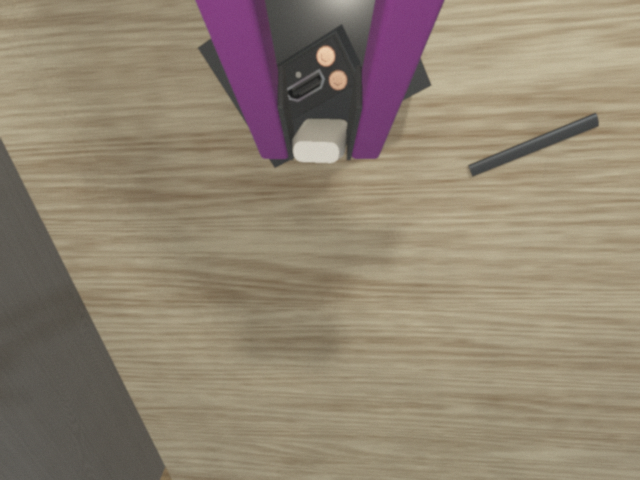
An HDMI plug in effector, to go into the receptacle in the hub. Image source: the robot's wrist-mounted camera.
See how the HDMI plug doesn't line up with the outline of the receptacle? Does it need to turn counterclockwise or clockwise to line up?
counterclockwise
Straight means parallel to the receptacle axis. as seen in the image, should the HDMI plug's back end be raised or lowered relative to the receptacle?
it should be lowered.
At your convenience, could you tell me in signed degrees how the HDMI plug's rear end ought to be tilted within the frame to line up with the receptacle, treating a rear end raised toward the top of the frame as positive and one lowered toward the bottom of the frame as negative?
-3°
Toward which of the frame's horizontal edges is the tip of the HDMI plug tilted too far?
Toward the bottom edge
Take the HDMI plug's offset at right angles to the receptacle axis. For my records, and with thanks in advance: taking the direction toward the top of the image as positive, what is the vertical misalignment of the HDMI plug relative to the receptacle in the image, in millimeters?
-13.0 mm
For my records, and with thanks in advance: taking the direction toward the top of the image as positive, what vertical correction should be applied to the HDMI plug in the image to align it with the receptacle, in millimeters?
+13.0 mm
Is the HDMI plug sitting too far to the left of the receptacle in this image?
No
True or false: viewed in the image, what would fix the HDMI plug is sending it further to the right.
False
